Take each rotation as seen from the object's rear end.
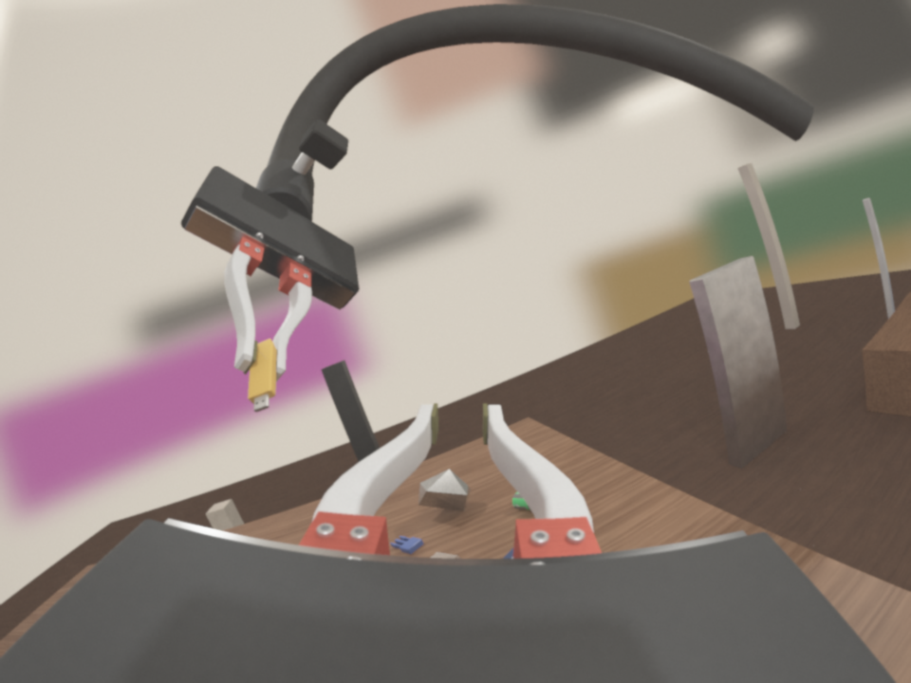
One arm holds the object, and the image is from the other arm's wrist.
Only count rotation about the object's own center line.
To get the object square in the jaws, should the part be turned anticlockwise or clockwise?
clockwise
